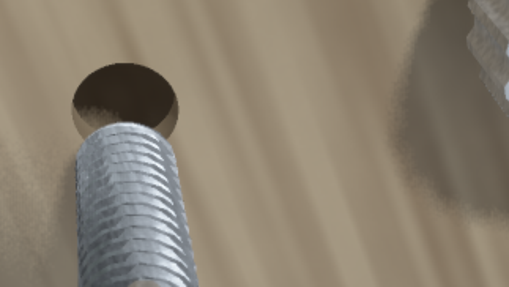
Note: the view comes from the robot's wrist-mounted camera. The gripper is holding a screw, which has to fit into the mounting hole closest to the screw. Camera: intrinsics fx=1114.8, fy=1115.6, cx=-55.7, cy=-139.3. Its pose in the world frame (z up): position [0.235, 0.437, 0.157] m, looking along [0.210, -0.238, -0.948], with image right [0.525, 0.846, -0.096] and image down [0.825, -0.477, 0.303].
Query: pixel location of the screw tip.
(125, 164)
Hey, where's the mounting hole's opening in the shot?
(124, 110)
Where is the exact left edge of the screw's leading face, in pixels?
(76, 167)
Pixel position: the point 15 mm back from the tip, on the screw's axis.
(133, 244)
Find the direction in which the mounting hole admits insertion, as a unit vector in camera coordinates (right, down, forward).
[0.10, -0.30, 0.95]
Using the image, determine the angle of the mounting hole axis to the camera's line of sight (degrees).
30.2
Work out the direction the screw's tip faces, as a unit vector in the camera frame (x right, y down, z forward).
[0.10, -0.30, 0.95]
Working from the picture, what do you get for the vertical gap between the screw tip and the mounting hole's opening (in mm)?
9.9
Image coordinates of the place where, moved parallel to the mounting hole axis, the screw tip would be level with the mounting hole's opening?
(120, 119)
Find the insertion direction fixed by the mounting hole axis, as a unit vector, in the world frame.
[0.00, 0.00, -1.00]
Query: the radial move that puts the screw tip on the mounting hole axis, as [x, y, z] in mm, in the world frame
[-0.9, 1.1, 0.0]
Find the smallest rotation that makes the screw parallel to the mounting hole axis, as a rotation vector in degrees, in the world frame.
[0, 0, 0]
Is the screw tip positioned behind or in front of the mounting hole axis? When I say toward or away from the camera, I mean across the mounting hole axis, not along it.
Behind
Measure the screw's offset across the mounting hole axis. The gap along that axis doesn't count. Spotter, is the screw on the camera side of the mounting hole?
No
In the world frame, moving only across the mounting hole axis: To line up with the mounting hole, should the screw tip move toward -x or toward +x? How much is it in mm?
0.9 mm -x
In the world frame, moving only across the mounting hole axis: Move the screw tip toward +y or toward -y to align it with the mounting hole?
+y
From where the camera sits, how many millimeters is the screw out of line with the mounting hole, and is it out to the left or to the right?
0.6 mm, to the left
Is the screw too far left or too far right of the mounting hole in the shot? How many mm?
Left, 0.6 mm
